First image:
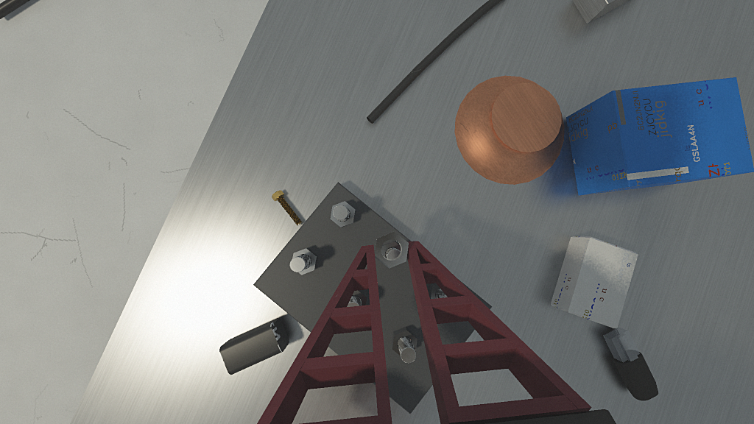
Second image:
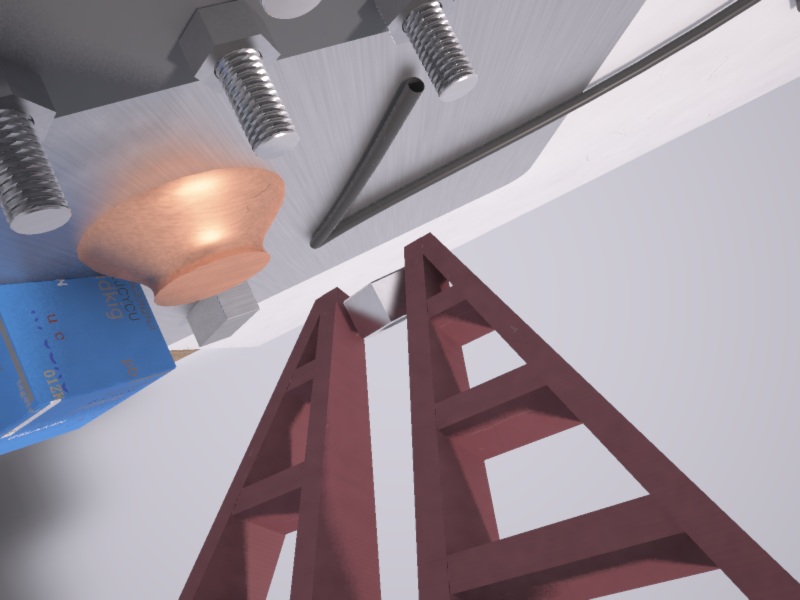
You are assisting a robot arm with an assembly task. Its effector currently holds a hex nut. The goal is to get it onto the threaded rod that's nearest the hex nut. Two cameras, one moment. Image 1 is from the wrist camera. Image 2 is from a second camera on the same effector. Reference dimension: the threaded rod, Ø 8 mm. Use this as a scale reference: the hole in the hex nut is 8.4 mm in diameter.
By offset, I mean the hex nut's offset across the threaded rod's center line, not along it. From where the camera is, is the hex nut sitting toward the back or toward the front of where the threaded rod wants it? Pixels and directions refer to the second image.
back
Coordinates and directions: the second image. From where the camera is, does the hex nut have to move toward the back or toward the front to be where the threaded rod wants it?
front
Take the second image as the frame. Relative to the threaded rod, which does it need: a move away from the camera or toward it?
toward
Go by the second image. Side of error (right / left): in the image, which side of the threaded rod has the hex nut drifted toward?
Right
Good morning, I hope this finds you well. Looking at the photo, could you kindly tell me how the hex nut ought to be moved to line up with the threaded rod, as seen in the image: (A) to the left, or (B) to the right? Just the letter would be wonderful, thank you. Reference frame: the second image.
A
